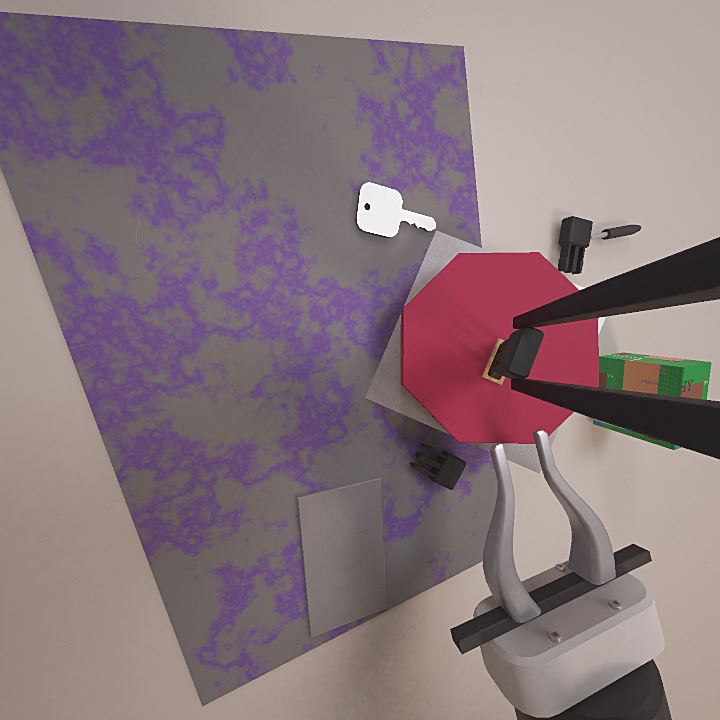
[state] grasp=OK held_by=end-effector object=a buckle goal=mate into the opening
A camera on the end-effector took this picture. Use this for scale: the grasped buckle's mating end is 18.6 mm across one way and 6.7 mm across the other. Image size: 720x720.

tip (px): (502, 358)
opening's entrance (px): (500, 361)
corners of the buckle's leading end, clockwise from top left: (501, 342), (513, 346), (503, 375), (490, 370)
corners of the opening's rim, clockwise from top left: (500, 342), (514, 347), (500, 380), (486, 375)
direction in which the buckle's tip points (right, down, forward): [0.17, 0.07, 0.98]
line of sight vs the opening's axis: 20°
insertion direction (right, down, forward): [0.07, 0.03, 1.00]
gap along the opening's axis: 0.5 mm
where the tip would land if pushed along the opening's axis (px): (502, 358)
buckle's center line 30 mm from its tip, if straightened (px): (527, 356)
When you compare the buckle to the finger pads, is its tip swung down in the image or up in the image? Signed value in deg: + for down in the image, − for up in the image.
4
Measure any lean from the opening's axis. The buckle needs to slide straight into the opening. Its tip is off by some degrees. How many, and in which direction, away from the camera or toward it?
6 degrees, away from the camera.
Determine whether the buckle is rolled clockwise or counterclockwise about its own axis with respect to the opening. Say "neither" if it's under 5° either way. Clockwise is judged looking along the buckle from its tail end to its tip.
neither
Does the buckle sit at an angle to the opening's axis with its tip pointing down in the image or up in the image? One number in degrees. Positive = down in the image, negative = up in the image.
3
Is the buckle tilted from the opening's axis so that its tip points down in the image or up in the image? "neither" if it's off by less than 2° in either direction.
down
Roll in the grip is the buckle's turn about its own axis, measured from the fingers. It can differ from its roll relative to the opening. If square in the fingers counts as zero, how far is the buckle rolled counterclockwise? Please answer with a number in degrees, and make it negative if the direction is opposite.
-19
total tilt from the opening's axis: 6°
